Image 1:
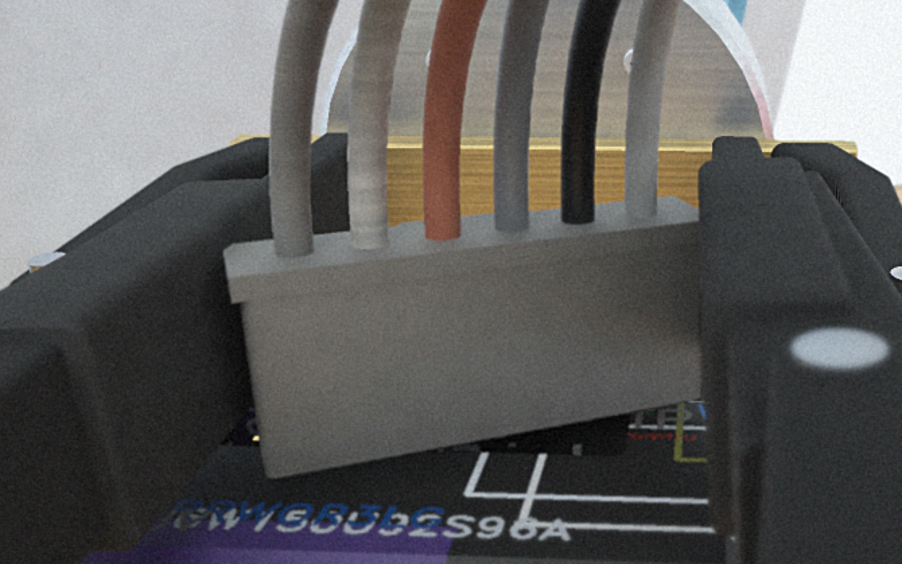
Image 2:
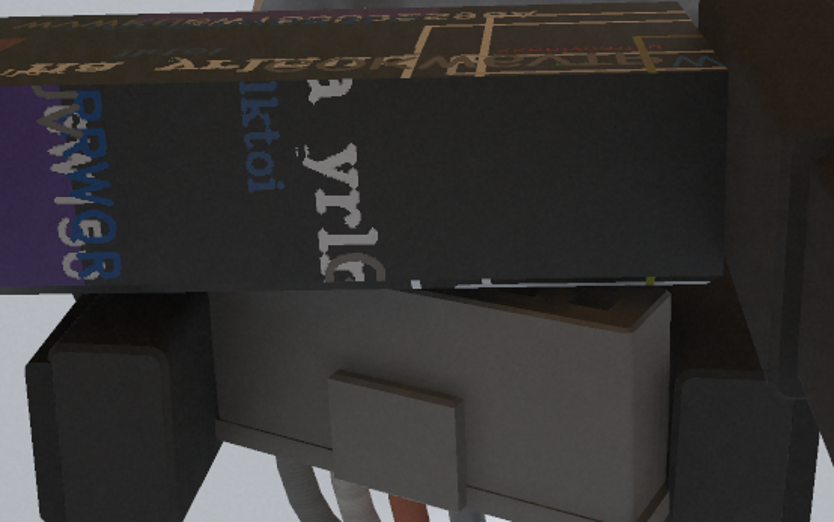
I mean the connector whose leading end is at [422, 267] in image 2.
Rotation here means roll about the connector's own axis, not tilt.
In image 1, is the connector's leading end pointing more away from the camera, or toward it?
away

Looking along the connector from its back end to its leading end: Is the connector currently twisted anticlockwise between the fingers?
yes

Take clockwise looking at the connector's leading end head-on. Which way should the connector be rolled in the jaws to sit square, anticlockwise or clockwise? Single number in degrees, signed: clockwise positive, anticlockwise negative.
-25
